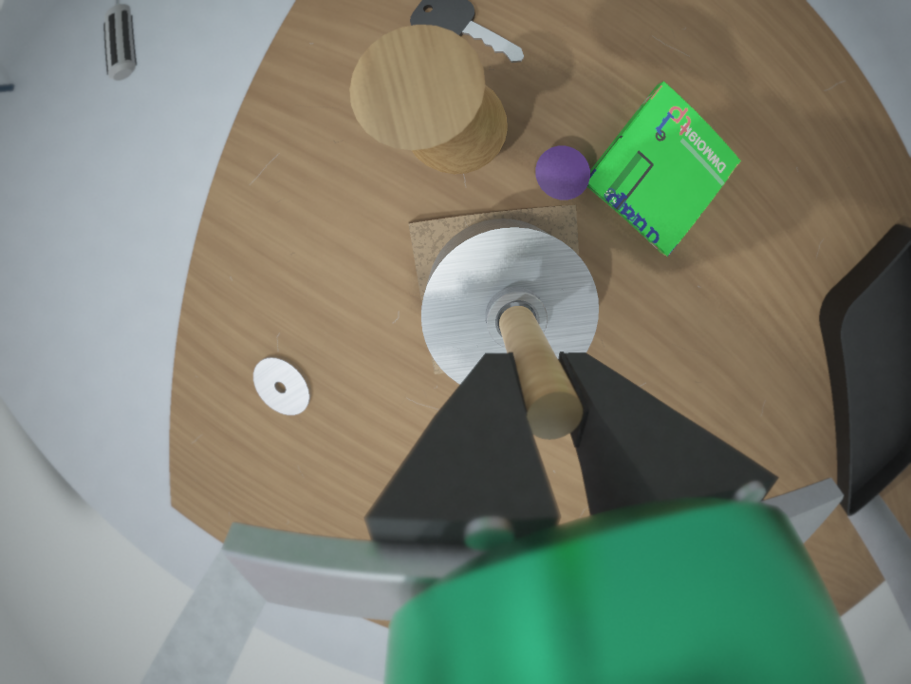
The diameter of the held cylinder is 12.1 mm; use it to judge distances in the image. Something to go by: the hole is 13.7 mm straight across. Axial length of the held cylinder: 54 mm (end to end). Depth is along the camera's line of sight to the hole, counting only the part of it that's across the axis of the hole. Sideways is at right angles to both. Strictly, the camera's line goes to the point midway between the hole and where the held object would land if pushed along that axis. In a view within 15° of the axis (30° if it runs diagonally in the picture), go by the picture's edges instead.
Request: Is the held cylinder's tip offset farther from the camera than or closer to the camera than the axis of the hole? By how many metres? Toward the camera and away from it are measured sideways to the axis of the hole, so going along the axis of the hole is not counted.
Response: Closer, 0.0008 m
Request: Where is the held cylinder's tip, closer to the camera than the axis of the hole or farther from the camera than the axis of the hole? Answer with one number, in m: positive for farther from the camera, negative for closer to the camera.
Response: -0.0008
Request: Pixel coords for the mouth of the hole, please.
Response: (517, 321)
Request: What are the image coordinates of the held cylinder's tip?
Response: (517, 323)
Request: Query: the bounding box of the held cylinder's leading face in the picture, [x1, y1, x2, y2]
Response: [499, 305, 535, 339]
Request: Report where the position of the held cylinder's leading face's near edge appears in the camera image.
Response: (510, 307)
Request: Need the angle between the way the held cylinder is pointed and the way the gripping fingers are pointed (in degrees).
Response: 6.3°
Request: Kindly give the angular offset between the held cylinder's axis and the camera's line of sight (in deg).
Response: 22.7°
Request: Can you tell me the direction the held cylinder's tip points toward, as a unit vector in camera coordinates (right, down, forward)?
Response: [0.00, -0.40, 0.92]
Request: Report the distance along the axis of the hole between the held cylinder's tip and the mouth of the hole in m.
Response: 0.0029 m
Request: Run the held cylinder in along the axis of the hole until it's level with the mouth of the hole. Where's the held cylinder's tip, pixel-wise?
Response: (516, 320)
